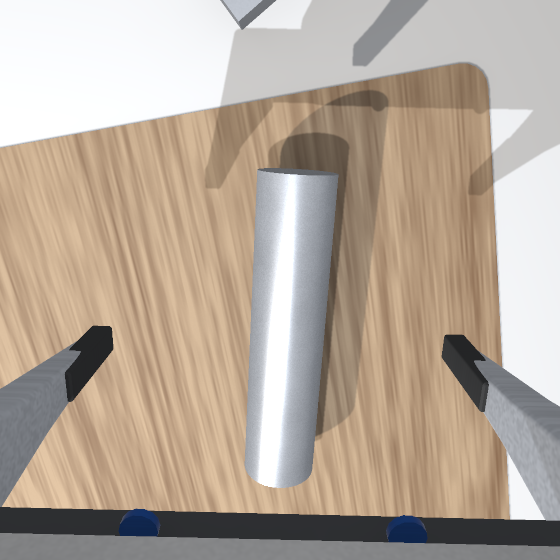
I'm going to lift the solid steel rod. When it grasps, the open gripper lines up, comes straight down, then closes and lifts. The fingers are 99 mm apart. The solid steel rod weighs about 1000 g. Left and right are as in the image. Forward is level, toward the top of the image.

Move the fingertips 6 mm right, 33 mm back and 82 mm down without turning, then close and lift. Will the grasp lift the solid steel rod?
Yes.

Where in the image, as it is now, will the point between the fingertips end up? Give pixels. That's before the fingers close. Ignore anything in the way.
(292, 336)
